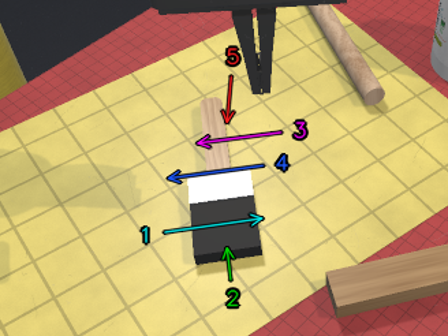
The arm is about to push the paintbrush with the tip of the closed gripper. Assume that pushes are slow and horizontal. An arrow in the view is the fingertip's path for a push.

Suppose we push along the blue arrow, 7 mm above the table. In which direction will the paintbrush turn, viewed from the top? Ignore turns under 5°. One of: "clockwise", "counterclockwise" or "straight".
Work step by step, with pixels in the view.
The push goes from (263, 165) to (168, 178).
In the view, it goes mostly left.
The center of mass is at (220, 185).
The push's line passes above the center of mass.
Pushing left, above the center of mass, turns it counterclockwise.
Answer: counterclockwise
